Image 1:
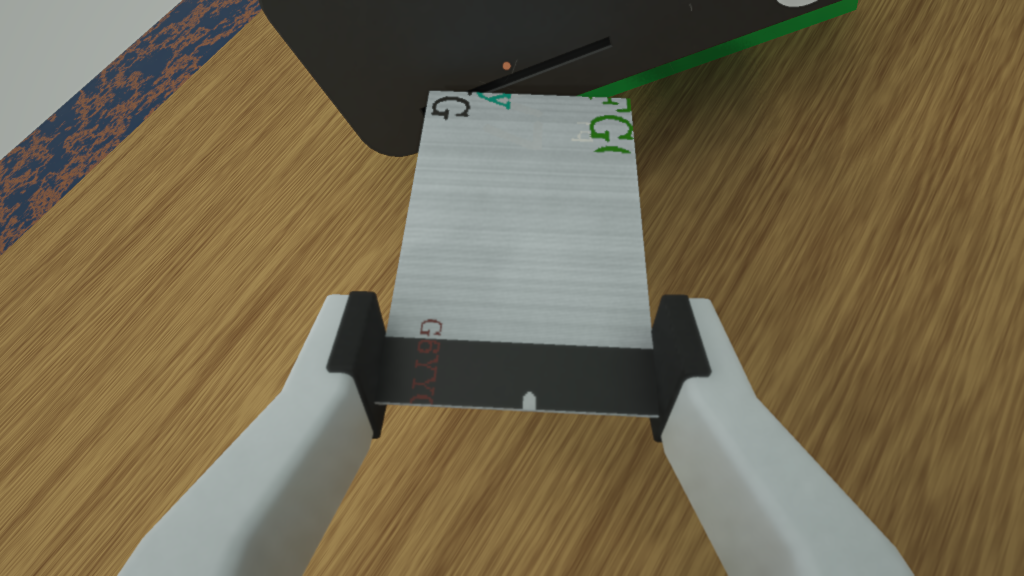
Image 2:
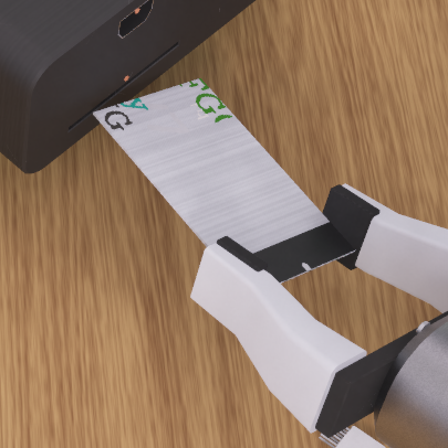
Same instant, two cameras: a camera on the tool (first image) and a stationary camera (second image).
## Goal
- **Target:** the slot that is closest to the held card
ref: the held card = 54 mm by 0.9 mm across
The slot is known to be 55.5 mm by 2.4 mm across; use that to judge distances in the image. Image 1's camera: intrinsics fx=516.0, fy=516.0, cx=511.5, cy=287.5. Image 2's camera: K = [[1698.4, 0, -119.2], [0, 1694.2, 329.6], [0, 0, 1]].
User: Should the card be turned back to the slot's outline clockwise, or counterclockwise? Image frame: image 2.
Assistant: counterclockwise
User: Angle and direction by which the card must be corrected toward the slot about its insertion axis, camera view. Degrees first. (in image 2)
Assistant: 20° counterclockwise
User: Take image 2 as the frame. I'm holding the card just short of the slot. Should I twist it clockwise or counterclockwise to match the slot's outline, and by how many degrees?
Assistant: Counterclockwise, 20 degrees.
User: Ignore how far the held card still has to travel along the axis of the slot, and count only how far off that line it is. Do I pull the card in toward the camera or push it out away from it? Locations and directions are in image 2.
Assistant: Pull it in toward the camera, 3.3 mm.
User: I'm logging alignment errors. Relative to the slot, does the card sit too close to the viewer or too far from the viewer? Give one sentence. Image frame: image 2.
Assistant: It sits too far from the viewer.
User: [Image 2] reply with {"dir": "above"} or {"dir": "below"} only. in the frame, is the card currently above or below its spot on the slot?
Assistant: {"dir": "above"}
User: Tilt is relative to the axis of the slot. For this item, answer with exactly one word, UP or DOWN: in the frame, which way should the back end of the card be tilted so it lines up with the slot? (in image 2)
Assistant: UP
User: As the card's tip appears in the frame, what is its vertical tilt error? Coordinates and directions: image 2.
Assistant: Tip tilted up
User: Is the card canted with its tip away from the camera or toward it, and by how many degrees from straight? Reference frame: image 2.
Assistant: Tip away from the camera, 2°
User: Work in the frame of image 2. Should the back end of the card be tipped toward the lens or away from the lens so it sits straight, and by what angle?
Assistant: Away from the lens, 2°
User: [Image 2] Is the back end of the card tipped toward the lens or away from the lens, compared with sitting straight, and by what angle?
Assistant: Toward the lens, 2°
